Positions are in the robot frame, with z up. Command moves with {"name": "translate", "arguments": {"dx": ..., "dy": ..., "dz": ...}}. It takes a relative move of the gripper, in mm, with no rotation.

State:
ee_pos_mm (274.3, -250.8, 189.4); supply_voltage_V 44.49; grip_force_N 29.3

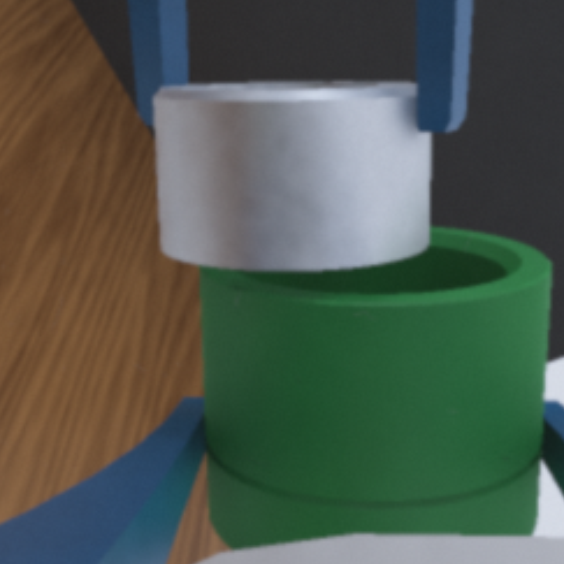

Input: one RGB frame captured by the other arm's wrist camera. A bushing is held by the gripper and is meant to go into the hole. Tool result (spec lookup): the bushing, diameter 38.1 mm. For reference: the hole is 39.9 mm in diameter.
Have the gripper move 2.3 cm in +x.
{"name": "translate", "arguments": {"dx": 23.0, "dy": 0.0, "dz": 0.0}}
